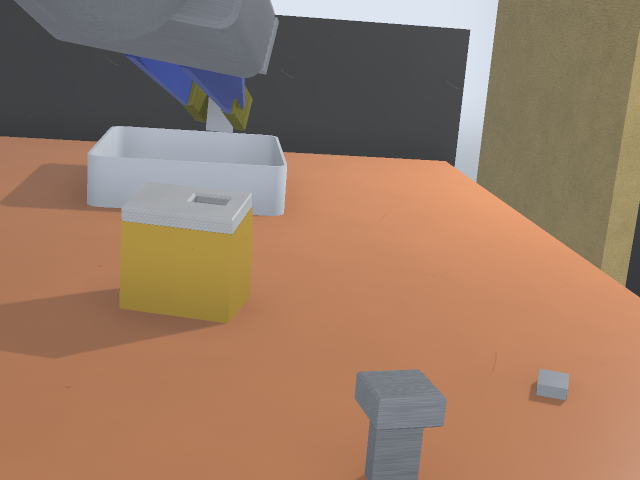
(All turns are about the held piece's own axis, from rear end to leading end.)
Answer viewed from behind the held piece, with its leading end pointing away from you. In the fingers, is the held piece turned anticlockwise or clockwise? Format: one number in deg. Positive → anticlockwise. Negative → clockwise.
+13
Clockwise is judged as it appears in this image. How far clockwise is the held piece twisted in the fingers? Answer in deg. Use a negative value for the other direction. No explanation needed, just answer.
-13
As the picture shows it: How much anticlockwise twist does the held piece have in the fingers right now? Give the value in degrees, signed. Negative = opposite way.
+13
